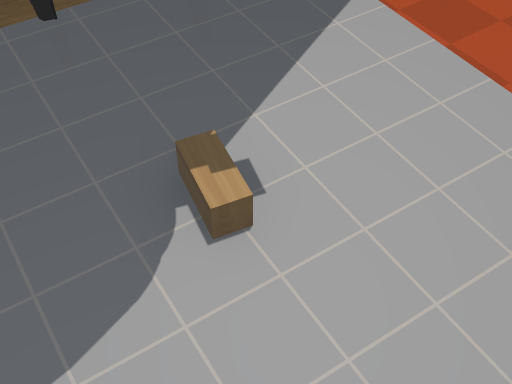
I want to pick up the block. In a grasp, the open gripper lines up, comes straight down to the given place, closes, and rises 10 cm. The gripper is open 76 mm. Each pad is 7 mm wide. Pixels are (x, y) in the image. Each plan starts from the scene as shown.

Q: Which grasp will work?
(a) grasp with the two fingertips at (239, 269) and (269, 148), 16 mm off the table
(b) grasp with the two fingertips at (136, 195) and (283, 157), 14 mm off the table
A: (b)

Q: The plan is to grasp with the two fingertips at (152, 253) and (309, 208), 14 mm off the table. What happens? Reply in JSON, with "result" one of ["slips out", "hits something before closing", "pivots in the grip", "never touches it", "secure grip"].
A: {"result": "never touches it"}

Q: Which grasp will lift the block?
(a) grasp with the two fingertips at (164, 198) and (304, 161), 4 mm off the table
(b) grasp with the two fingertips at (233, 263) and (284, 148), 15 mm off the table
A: (a)

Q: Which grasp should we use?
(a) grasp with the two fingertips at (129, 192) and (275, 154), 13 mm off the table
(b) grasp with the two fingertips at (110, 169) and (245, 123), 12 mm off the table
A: (a)

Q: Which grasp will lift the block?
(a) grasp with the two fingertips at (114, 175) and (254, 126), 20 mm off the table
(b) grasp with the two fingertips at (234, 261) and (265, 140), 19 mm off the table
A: (a)

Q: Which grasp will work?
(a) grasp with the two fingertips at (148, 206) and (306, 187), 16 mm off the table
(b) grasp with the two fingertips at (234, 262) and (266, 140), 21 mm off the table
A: (a)
